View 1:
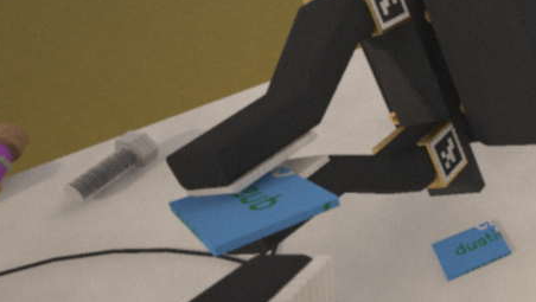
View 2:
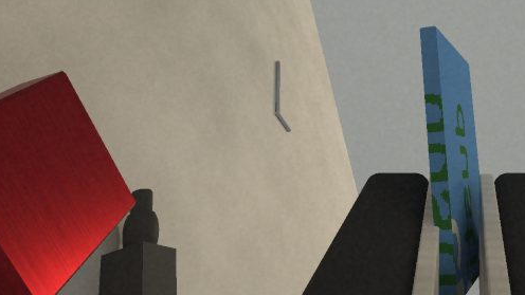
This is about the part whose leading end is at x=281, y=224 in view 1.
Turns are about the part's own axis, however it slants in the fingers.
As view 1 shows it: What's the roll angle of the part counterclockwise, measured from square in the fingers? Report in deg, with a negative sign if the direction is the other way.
-11

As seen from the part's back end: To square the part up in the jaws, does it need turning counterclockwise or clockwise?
Clockwise
